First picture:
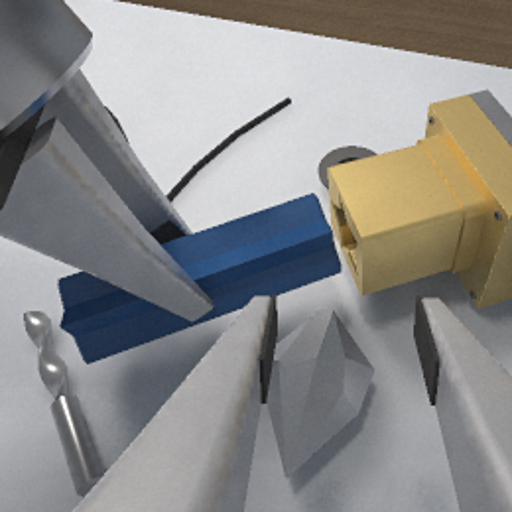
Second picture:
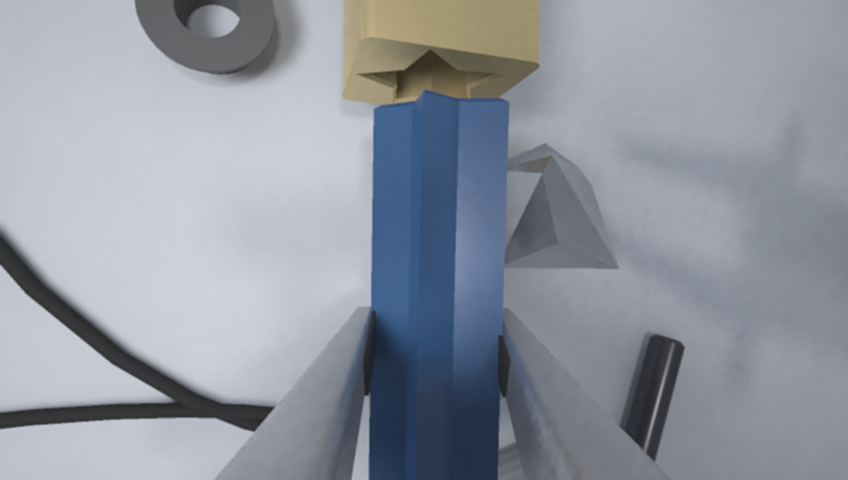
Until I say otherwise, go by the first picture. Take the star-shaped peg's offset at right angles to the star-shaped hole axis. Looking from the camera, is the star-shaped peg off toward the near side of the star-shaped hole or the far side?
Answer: Near side
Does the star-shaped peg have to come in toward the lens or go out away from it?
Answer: out
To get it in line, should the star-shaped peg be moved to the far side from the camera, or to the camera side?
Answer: To the far side from the camera, 6.0 mm.
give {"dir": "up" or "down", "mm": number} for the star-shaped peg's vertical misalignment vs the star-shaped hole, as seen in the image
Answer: {"dir": "up", "mm": 2.2}
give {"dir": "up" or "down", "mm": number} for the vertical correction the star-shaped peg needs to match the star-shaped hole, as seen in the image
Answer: {"dir": "down", "mm": 2.2}
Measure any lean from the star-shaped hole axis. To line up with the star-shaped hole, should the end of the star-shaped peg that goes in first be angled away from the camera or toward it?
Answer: away
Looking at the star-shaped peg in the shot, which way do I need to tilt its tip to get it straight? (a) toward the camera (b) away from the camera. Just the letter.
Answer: b
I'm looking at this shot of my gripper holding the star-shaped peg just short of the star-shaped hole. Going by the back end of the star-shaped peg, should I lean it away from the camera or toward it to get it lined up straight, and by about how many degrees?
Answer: Toward the camera, 3°
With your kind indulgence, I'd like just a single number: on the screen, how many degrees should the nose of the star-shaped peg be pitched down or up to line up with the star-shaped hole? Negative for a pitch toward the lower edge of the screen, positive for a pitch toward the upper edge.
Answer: -4°
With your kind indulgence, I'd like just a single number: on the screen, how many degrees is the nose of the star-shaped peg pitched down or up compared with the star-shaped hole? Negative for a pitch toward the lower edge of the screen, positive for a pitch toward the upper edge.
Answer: +4°
